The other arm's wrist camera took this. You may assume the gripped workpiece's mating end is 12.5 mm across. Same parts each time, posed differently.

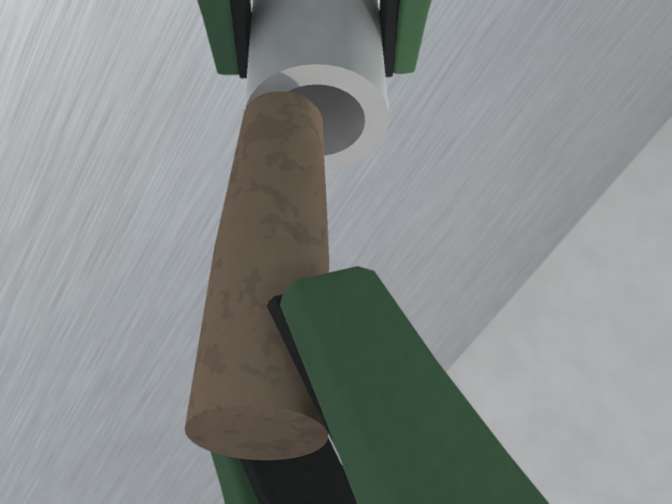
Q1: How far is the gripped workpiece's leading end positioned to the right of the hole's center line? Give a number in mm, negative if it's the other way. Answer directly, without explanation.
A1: -4
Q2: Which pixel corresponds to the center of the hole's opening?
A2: (316, 122)
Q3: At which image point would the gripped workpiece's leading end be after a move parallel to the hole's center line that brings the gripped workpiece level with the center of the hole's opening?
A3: (283, 106)

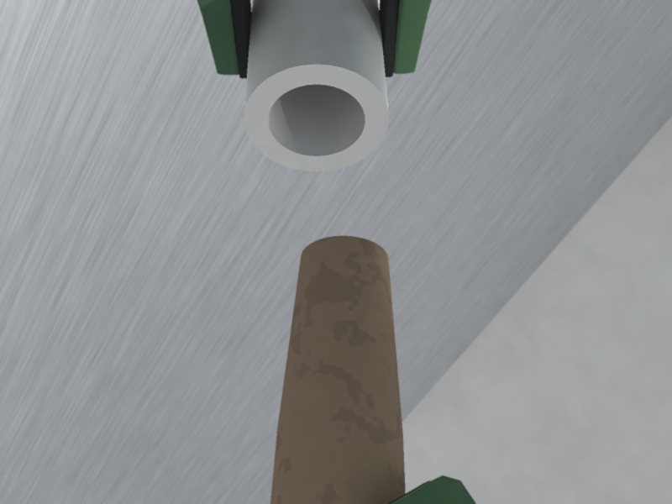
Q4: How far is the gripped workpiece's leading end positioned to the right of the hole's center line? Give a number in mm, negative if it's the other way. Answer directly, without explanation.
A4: 3
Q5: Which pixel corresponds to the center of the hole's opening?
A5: (316, 122)
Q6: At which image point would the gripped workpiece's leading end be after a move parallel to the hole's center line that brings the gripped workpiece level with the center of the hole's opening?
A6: (339, 124)

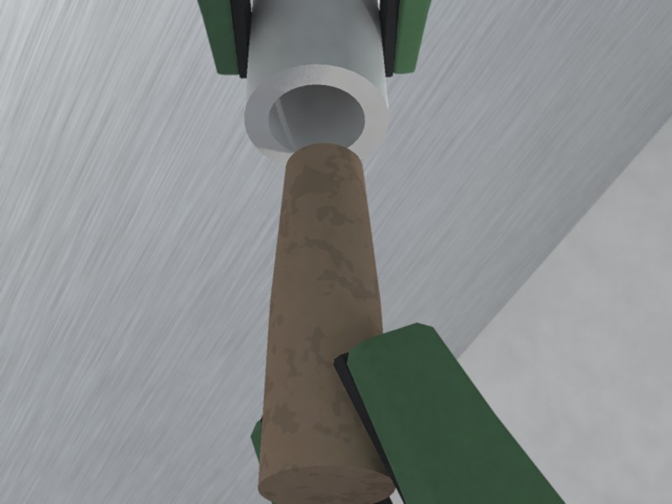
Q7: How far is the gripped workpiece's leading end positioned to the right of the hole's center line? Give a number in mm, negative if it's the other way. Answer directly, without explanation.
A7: 1
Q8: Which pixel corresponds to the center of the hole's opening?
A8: (316, 122)
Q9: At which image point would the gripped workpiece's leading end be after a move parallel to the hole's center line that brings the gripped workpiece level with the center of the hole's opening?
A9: (323, 136)

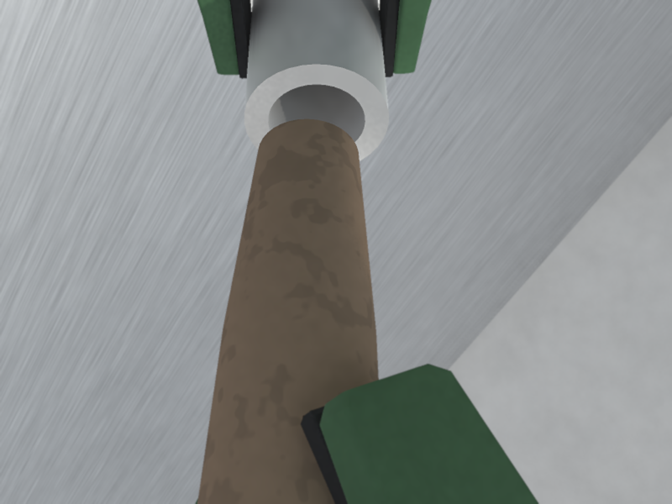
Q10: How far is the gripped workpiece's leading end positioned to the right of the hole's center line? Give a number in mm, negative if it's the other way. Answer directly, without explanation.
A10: -1
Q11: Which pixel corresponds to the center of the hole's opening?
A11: (316, 122)
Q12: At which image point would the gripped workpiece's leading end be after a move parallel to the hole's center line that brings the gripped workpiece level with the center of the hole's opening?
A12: (308, 30)
